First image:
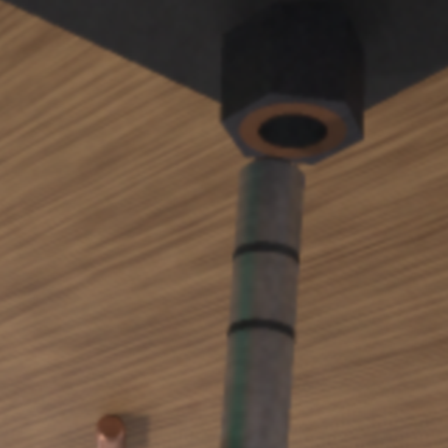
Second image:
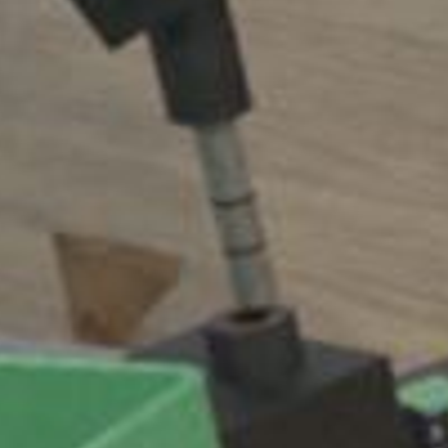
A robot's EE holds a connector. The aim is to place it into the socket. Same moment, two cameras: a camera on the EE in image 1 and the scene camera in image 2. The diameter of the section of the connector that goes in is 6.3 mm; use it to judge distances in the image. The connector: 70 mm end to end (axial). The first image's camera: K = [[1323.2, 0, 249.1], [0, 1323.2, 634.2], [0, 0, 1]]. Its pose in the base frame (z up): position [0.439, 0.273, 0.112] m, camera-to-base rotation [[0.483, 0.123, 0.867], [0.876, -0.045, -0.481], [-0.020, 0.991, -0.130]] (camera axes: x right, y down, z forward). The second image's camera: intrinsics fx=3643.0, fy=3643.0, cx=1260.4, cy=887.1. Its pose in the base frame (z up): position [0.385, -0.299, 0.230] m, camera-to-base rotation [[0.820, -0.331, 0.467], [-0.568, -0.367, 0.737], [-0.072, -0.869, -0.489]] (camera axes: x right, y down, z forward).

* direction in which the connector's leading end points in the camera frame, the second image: [0.09, 0.84, 0.53]
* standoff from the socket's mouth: 2.5 mm
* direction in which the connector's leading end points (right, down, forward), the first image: [0.07, -0.99, 0.15]
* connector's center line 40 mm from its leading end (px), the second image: [194, 44]
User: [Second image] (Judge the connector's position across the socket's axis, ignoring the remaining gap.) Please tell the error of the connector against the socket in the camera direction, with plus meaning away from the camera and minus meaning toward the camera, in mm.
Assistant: -2.3 mm
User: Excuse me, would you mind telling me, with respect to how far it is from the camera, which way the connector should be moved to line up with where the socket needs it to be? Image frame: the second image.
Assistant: Farther from the camera
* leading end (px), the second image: [258, 304]
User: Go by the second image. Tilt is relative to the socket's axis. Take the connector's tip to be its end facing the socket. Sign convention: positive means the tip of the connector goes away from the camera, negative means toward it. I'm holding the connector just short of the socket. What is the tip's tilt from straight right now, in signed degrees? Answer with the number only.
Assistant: 2
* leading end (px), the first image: [272, 167]
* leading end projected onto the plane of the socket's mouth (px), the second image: [262, 320]
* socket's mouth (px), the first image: [292, 131]
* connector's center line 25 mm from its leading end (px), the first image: [255, 418]
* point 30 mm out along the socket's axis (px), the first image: [287, 440]
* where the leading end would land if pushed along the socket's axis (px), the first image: [273, 142]
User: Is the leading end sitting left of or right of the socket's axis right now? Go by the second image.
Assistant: right
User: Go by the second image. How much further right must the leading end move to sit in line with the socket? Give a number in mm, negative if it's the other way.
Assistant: -1.8
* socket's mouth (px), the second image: [248, 317]
